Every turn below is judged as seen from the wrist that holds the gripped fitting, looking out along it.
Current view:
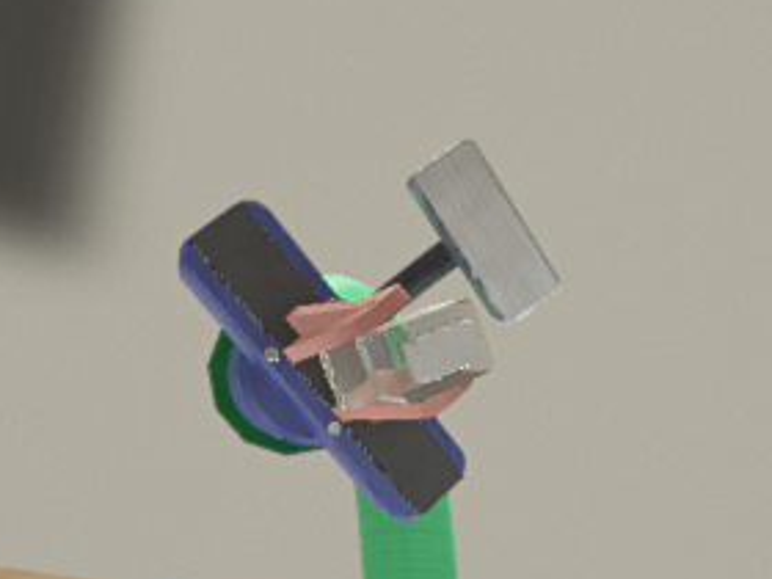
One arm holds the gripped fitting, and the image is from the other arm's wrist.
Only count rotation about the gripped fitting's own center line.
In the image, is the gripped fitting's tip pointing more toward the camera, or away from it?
Toward
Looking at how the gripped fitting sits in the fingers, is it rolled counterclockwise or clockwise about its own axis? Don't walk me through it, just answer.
Counterclockwise
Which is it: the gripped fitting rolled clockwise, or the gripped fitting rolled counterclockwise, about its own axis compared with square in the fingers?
Counterclockwise
